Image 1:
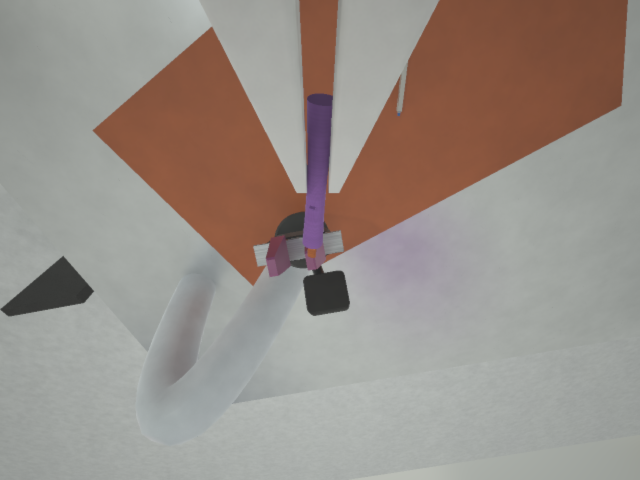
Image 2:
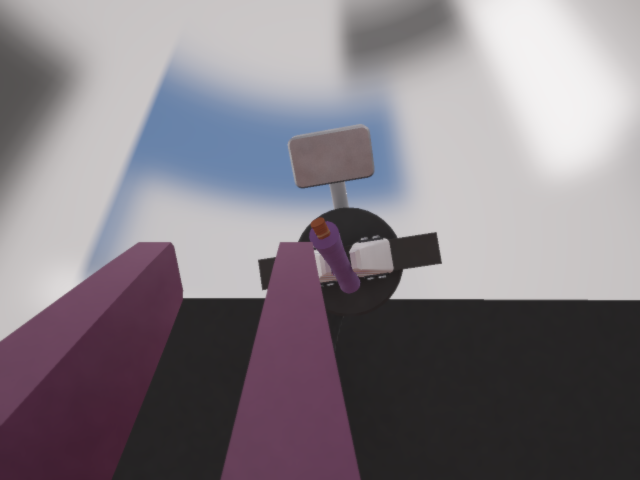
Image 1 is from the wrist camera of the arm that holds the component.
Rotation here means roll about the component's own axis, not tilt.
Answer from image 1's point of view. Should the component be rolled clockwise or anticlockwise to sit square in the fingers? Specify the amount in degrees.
anticlockwise, 16.6°
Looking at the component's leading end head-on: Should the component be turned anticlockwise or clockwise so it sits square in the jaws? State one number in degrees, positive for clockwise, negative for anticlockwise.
16.6
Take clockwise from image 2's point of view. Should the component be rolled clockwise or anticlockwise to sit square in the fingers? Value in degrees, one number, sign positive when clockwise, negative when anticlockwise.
16.6
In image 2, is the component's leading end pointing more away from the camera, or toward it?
toward
